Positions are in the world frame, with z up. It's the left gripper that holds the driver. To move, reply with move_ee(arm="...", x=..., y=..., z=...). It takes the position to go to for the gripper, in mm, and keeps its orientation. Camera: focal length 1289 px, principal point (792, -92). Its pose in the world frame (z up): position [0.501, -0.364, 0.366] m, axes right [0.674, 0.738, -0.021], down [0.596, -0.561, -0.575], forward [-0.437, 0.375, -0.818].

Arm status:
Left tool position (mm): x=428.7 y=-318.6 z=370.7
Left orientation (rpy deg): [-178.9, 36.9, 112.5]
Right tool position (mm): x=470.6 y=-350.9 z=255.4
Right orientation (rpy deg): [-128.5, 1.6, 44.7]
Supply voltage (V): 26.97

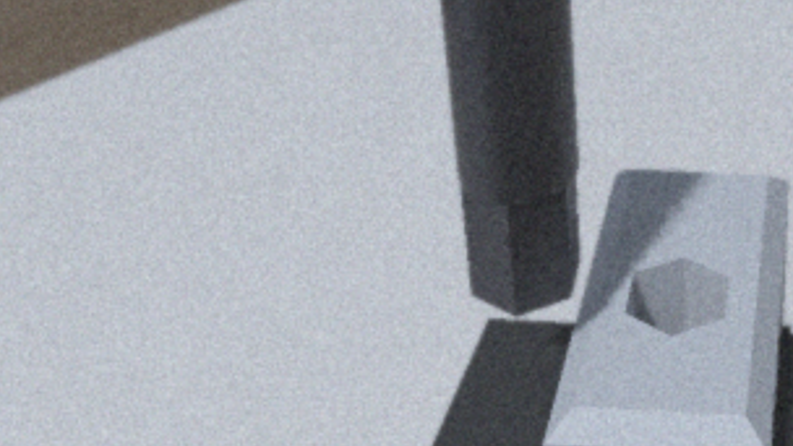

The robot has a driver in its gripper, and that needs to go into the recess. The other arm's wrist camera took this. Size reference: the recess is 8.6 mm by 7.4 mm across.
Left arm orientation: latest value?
[-178.9, 36.9, 112.5]
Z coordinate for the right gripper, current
255.4 mm
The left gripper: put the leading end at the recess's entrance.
move_ee(arm="left", x=434.9, y=-310.4, z=364.8)
